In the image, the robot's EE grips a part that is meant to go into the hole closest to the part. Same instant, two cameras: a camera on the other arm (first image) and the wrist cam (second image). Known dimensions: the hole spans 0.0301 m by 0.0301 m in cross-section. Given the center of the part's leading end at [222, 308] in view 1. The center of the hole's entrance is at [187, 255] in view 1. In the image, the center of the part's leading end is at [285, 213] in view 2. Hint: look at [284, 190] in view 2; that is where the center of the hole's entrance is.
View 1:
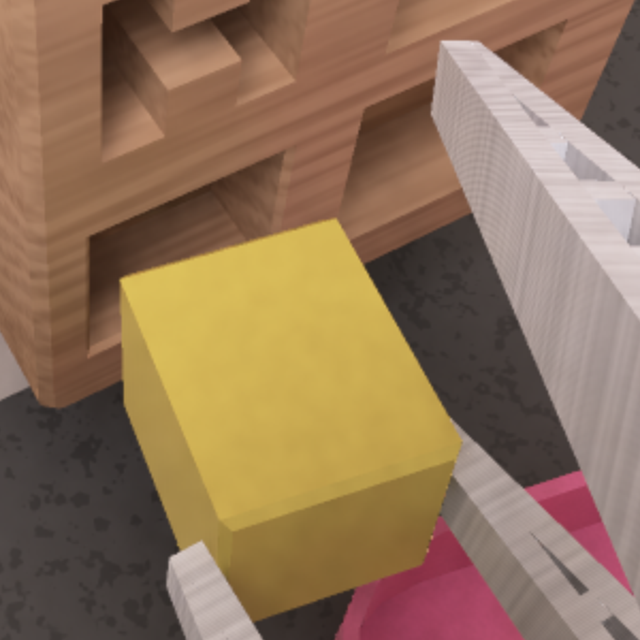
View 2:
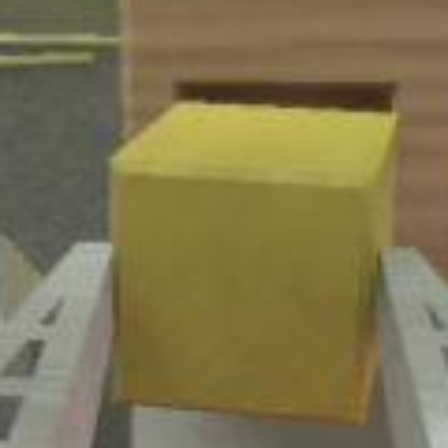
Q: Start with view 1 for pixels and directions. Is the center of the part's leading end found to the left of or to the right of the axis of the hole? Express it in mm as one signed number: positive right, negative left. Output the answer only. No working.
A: 0

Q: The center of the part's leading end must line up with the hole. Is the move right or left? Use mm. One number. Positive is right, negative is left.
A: 0

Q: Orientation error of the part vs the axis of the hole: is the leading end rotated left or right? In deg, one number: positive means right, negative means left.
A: +8

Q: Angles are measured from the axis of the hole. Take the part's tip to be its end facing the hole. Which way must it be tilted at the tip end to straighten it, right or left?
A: left

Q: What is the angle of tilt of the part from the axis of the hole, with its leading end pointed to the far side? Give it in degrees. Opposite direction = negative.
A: +8

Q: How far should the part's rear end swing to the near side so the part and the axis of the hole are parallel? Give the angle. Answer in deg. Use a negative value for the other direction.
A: -8
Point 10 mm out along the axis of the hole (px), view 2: [285, 214]
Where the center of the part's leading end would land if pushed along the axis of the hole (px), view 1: [187, 256]
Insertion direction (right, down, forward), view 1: [-0.47, -0.70, 0.54]
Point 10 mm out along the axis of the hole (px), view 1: [224, 310]
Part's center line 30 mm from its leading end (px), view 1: [311, 498]
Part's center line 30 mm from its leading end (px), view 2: [247, 279]
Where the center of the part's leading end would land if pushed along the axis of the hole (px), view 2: [284, 190]

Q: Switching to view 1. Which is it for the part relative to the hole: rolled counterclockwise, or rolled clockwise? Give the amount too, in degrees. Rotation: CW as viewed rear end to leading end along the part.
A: 0 degrees
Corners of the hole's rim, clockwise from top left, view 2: [179, 86], [394, 89], [382, 286], [182, 283]

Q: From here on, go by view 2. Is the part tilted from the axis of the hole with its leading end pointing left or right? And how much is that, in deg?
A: Right, 9 degrees

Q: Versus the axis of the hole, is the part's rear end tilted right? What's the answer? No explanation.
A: No
